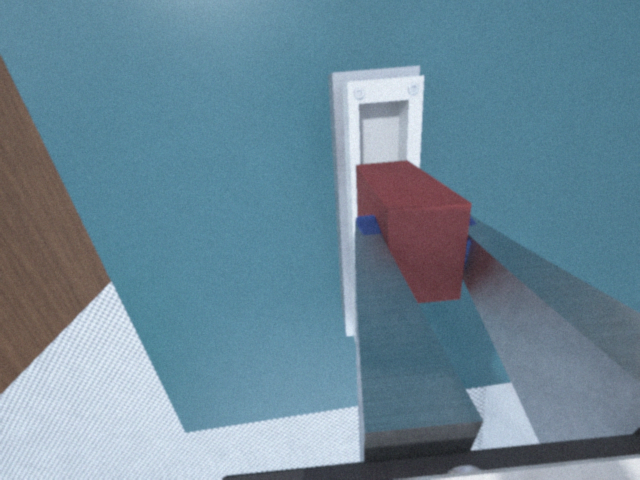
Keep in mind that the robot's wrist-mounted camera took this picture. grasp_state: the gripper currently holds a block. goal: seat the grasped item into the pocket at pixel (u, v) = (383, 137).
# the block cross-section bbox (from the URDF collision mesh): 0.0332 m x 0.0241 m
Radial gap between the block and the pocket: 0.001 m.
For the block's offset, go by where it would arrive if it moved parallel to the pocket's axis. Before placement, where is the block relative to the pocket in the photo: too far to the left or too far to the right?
It's too far to the left.
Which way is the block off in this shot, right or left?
It's off to the left.
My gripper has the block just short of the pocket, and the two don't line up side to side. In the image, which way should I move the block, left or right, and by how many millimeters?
Right, 6.1 mm
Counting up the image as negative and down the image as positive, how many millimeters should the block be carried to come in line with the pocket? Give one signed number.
-23.8 mm
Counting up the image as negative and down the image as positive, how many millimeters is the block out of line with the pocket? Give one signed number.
+23.8 mm
